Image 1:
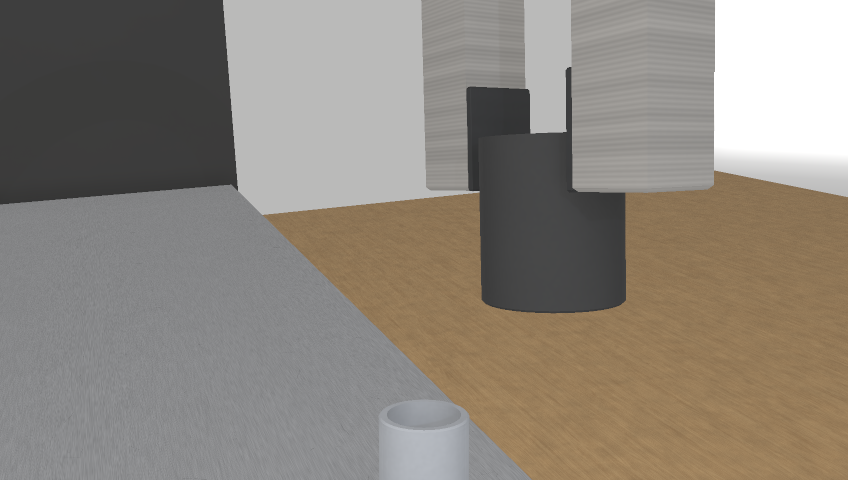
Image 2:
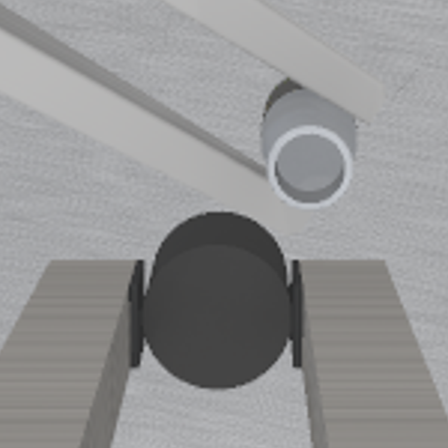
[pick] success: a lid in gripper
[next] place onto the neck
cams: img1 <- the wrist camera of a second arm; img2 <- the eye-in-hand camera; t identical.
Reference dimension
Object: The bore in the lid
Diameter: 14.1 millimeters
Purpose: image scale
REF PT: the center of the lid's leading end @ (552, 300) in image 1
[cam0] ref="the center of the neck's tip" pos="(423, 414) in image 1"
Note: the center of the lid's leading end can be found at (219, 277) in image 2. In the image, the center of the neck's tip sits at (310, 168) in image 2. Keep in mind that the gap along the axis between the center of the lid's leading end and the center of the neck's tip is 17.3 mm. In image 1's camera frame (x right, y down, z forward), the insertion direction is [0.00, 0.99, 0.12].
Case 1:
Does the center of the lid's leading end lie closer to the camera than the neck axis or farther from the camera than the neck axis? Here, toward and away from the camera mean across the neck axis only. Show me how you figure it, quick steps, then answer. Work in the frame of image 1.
Leading end at (552, 300), neck at (423, 414)
Gap along the axis ≈ 17.3 mm
Pushed straight on, it lands at (549, 424)
Its miss has a component of 7.0 px closer to the camera
Scale that way ≈ 2.56 px/mm
Offset = 7.0 / 2.56 = 2.7 mm
Answer: closer
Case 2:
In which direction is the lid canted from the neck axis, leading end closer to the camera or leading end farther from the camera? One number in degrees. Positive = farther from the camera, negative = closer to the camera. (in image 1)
-1
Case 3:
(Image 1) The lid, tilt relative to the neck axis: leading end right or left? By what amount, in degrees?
right, 2 degrees
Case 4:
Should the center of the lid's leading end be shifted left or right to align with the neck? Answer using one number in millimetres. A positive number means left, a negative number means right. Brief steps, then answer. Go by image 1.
Leading end at (552, 300), neck at (423, 414)
Gap along the axis ≈ 17.3 mm
Pushed straight on, it lands at (549, 424)
Its miss has a component of 126.0 px right
Scale that way ≈ 7.2 px/mm
Offset = 126.0 / 7.2 = 17.5 mm
Answer: 17.5
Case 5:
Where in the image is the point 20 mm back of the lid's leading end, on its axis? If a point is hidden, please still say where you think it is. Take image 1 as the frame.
(550, 149)
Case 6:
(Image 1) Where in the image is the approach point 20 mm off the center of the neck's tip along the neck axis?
(423, 275)
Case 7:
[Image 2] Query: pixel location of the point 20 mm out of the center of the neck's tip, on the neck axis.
(311, 194)
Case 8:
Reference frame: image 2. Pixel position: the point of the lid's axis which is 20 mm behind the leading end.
(217, 314)
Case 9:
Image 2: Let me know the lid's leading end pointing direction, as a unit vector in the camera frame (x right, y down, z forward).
[-0.02, -0.25, 0.97]
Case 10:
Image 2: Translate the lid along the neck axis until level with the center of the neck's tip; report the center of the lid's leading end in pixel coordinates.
(225, 249)
